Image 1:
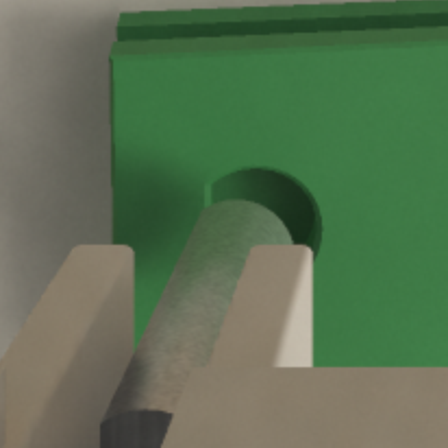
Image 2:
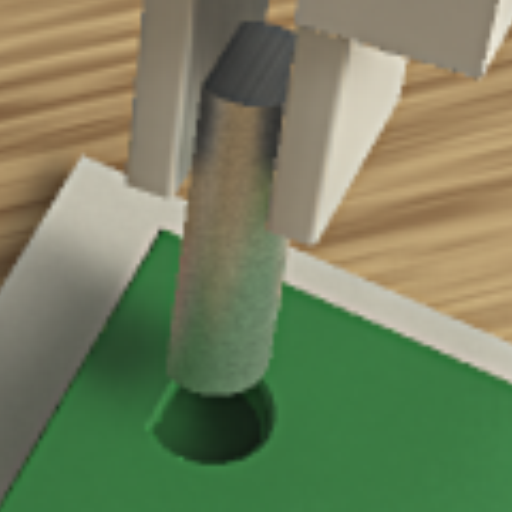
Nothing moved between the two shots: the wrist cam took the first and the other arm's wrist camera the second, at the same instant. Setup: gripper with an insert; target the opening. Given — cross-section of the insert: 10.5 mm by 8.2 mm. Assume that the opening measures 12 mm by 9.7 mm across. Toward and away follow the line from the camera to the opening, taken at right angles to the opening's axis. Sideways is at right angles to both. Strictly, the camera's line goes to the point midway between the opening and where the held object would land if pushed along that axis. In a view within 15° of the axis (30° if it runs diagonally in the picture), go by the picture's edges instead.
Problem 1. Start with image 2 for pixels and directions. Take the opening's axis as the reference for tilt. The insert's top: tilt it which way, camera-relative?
Toward the camera.

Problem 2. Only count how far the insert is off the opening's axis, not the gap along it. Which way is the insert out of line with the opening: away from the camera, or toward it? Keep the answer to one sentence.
It is out of line away from the camera.

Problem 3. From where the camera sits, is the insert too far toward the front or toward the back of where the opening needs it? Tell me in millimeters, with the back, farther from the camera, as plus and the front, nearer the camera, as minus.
+1.4 mm

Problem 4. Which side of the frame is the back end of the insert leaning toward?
Left

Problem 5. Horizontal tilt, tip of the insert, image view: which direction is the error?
Right

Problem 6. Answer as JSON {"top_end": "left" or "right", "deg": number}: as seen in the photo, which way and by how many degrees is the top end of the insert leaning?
{"top_end": "left", "deg": 7}

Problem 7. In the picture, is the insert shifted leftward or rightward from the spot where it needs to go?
It's shifted leftward.

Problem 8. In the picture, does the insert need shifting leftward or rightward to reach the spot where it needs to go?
It needs shifting rightward.

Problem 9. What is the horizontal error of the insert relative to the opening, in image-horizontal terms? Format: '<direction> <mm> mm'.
left 1.2 mm
